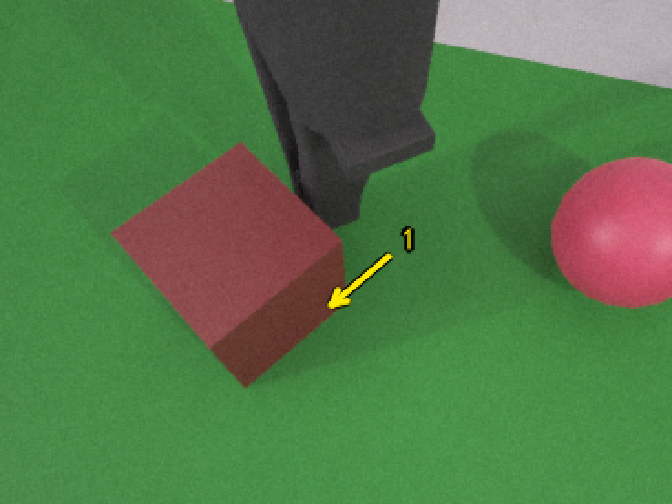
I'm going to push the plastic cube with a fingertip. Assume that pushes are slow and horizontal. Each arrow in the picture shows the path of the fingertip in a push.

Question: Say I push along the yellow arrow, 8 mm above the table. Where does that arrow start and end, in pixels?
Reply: From (389, 256) to (331, 304)

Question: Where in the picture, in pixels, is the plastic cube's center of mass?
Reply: (243, 271)

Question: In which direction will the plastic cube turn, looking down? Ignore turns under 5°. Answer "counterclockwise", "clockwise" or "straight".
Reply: clockwise
